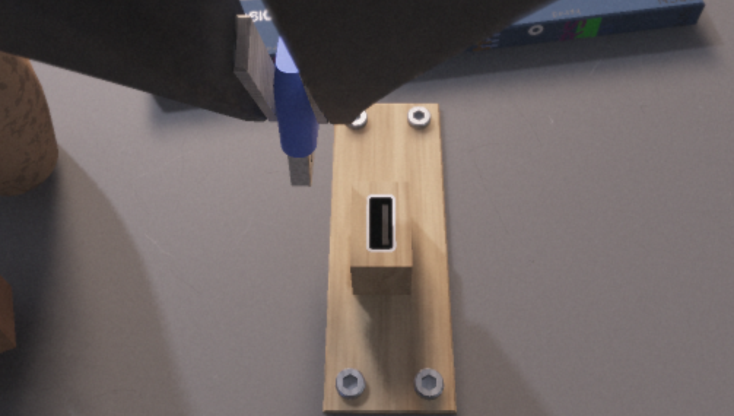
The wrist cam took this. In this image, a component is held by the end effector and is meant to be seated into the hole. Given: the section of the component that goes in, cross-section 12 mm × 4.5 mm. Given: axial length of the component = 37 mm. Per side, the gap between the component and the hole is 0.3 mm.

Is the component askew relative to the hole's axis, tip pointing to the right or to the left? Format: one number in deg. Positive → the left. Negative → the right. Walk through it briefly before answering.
Tip at [303, 163]
30 mm back along its center line: [295, 75]
If it were straight, that would be at [288, 78]
The difference has a component of 6.7 px to the right
At about 5.29 px/mm, that's 6.7 / 5.29 = 1.3 mm
Its rear end leans asin(1.3 / 30) = 2° that way, so its tip points to the left
Answer: 2

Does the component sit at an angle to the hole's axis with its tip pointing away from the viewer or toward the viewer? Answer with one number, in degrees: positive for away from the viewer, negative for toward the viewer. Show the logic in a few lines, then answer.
Tip at [303, 163]
30 mm back along its center line: [295, 75]
If it were straight, that would be at [288, 78]
The difference has a component of 2.6 px away from the viewer
At about 4.09 px/mm, that's 2.6 / 4.09 = 0.6 mm
Its rear end leans asin(0.6 / 30) = 1° that way, so its tip points toward the viewer
Answer: -1

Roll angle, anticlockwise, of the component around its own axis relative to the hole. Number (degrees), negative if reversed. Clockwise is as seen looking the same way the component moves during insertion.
-2

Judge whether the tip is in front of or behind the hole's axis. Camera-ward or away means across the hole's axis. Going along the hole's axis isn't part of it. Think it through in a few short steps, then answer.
Tip at [303, 163], hole at [380, 222]
Gap along the axis ≈ 1.9 mm
Pushed straight in, it lands at [304, 168]
Its miss has a component of 62.0 px away from the viewer
Scale that way ≈ 3.96 px/mm
Offset = 62.0 / 3.96 = 15.7 mm
Answer: Behind

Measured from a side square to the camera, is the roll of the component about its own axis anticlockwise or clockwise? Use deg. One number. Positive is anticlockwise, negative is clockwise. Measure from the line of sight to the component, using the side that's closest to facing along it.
-9

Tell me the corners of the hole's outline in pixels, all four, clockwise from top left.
[369, 197], [392, 197], [393, 249], [368, 249]

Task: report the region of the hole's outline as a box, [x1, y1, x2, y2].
[368, 197, 393, 249]

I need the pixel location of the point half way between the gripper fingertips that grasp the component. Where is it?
[299, 102]

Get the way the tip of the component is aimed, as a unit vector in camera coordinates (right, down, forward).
[-0.01, 0.58, 0.81]

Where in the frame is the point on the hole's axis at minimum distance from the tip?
[380, 218]

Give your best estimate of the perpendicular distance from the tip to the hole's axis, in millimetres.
22.0 mm
